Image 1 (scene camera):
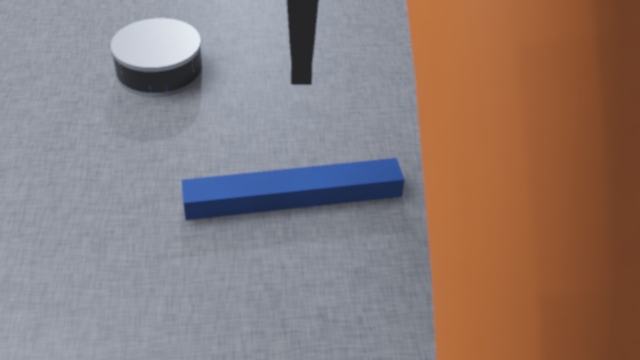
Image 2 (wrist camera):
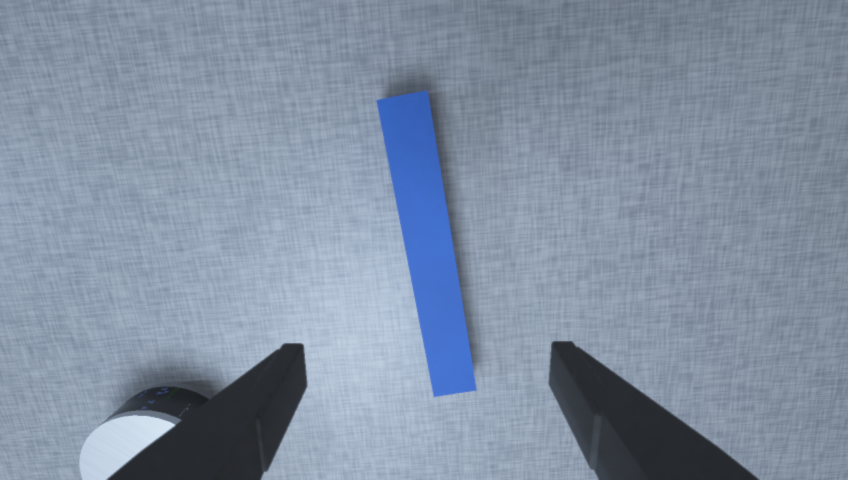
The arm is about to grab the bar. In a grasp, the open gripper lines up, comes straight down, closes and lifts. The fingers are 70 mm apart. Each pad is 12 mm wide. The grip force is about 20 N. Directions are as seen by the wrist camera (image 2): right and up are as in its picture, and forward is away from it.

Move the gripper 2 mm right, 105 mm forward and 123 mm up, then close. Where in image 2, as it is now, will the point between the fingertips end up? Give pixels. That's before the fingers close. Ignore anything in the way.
(429, 78)

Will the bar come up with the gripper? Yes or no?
No
